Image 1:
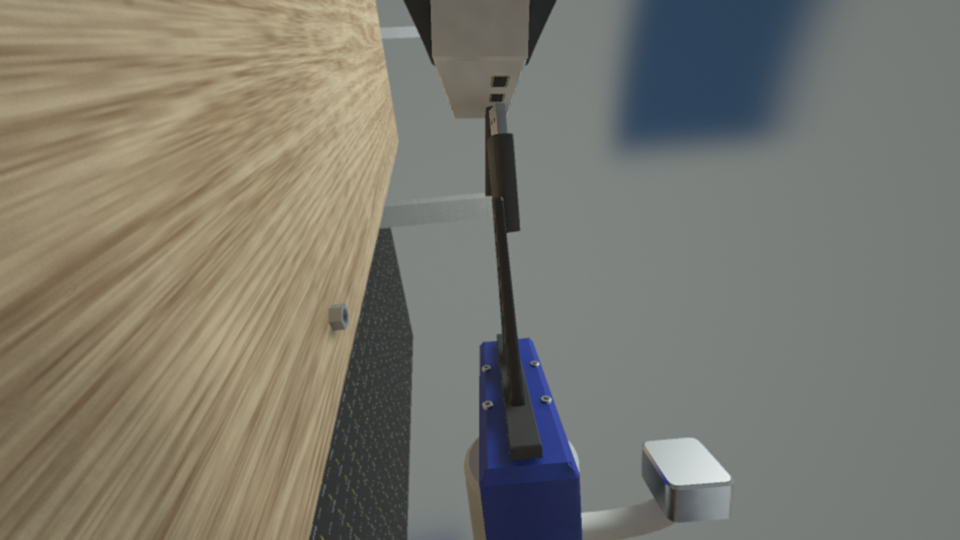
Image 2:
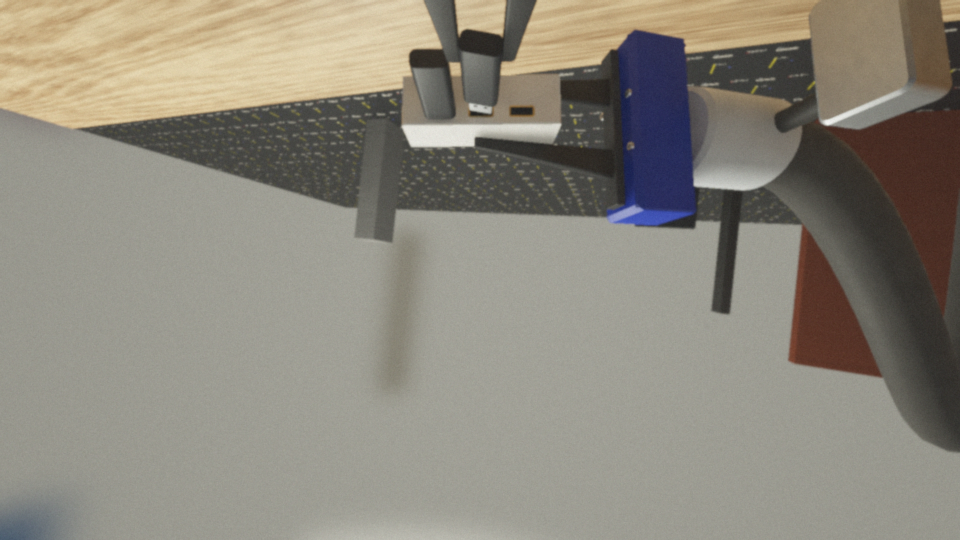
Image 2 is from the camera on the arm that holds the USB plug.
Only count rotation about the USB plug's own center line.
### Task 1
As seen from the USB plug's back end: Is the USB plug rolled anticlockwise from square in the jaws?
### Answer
No

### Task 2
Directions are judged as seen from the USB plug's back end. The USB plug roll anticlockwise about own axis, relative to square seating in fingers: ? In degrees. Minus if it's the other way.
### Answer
-10
